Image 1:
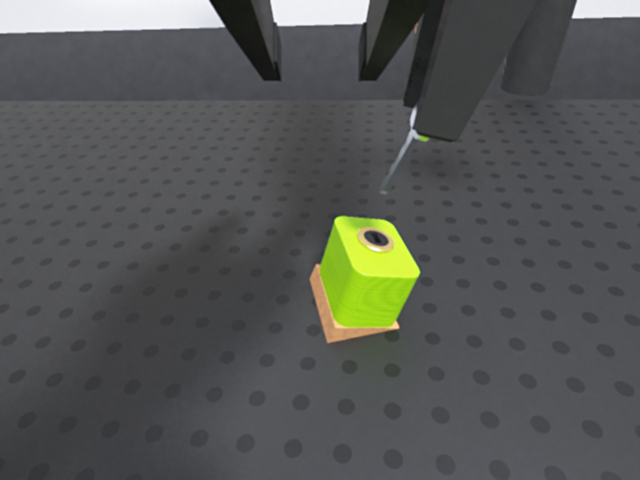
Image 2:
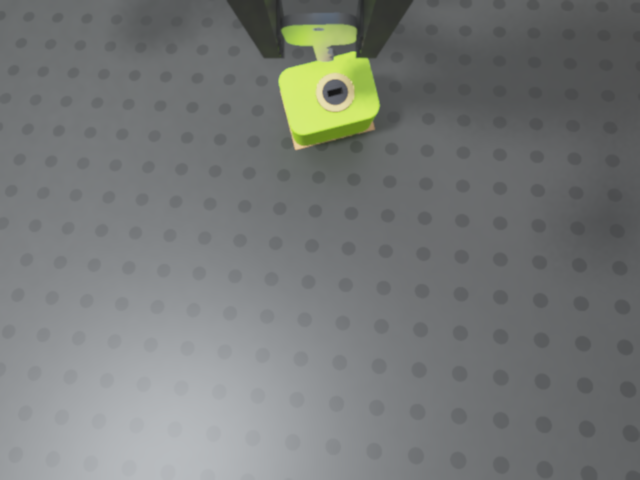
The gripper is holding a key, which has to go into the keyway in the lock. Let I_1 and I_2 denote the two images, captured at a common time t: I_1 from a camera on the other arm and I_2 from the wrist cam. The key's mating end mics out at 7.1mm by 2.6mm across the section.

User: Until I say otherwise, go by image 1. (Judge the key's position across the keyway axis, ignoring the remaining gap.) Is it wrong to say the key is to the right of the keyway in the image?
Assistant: Yes

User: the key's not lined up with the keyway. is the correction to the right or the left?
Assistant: to the right

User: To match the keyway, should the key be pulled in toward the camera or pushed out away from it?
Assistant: Pushed out

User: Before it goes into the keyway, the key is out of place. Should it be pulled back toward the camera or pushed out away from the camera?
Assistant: Pushed out

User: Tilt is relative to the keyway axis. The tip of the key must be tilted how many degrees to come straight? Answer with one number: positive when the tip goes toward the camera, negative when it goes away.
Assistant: +2°

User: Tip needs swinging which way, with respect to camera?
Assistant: Toward the camera.

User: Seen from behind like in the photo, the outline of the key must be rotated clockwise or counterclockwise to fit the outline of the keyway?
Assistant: counterclockwise

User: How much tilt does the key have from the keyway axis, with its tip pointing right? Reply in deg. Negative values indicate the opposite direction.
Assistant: -8

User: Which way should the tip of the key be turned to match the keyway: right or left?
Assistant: Right
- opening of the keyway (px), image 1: (376, 238)
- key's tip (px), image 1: (382, 192)
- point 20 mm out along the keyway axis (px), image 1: (389, 204)
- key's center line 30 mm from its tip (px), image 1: (414, 134)
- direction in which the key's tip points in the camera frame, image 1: [-0.35, 0.72, 0.60]
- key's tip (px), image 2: (326, 59)
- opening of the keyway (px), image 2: (335, 92)
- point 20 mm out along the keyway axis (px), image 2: (336, 79)
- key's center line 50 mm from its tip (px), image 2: (318, 24)
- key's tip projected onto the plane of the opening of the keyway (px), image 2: (324, 78)
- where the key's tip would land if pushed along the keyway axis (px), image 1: (363, 241)

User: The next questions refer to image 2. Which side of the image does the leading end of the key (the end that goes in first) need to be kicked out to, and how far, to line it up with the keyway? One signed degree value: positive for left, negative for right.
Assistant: 3°
